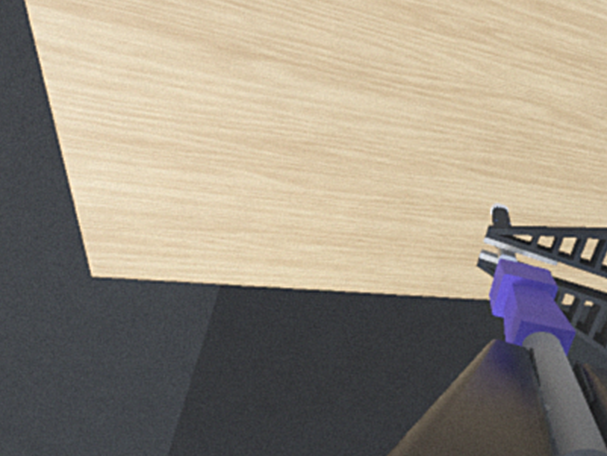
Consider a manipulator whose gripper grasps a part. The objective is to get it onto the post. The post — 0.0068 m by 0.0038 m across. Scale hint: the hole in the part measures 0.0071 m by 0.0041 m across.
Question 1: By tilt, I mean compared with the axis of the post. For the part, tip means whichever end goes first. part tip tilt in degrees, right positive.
-3
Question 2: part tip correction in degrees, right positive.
3
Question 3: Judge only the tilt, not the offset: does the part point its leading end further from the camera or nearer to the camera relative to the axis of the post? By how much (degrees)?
4° nearer
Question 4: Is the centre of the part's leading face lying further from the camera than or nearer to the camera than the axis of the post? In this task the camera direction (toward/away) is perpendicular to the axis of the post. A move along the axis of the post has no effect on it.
Nearer
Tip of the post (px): [507, 261]
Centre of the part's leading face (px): [518, 282]
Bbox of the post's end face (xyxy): [498, 254, 517, 267]
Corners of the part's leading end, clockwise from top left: [499, 257], [549, 269], [536, 306], [488, 296]
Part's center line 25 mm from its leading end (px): [532, 322]
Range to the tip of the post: 16.1 cm
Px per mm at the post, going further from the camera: 2.8
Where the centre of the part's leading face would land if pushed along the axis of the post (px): [512, 254]
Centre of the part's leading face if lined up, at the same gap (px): [512, 290]
